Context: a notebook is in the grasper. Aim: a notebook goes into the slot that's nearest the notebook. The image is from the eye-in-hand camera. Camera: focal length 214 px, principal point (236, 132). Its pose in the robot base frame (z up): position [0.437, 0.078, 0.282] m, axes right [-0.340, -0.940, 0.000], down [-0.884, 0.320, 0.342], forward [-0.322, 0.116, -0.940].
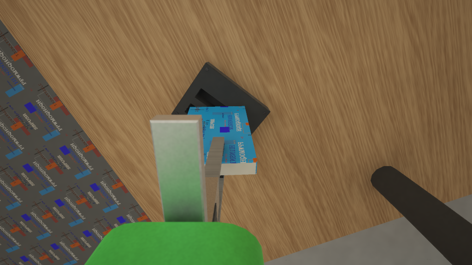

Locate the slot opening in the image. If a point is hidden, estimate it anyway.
(219, 108)
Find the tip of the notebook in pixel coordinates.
(217, 111)
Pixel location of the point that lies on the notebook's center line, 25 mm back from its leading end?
(217, 120)
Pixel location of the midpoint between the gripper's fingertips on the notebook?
(219, 153)
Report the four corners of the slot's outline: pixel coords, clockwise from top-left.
(200, 87), (244, 119), (237, 127), (194, 97)
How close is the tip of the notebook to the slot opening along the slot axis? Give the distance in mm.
Unclear from nearly end-on: roughly 0 to 28 mm. A side view would settle it.
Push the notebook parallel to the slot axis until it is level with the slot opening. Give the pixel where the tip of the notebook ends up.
(218, 109)
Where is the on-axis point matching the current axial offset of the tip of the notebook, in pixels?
(219, 110)
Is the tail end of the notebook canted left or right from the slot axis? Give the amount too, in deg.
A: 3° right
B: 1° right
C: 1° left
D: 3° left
A
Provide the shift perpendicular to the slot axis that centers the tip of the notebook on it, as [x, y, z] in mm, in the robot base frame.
[0.7, -2.6, 0.0]
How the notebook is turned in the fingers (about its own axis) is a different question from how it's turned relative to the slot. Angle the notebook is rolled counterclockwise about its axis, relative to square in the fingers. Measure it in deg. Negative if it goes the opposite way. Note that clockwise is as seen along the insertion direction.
0
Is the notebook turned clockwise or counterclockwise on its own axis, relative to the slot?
counterclockwise
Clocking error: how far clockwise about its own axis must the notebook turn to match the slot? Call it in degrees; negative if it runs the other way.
+37
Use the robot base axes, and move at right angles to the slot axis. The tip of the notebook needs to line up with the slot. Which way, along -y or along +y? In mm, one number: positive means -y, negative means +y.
+3
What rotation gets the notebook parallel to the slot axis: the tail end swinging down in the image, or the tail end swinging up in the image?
up
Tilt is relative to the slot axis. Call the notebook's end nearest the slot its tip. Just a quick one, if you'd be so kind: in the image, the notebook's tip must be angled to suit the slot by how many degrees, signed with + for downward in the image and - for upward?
+10°
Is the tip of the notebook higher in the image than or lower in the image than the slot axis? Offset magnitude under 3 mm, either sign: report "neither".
neither
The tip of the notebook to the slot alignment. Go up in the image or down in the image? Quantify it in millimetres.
1 mm up
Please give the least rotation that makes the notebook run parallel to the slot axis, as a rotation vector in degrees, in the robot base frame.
[0, 10, 0]
